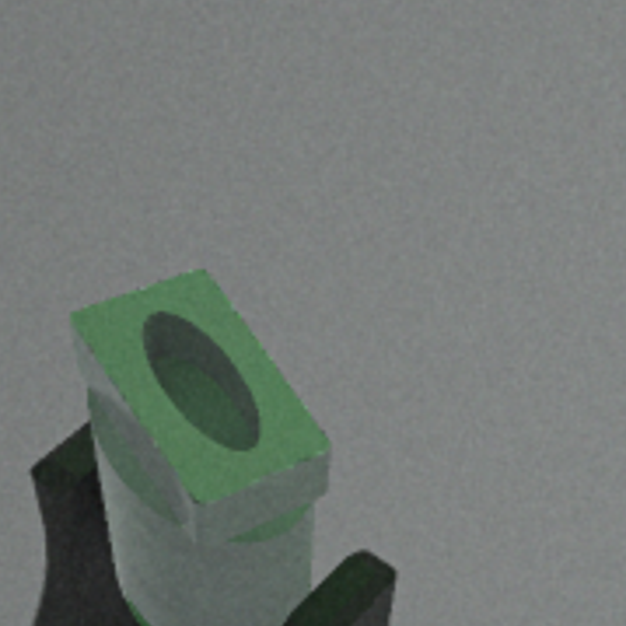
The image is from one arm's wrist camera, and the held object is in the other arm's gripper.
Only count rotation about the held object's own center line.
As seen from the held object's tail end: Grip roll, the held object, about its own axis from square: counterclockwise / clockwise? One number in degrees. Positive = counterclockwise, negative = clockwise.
20

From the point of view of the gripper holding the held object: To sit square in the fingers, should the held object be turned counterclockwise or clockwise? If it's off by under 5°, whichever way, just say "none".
clockwise
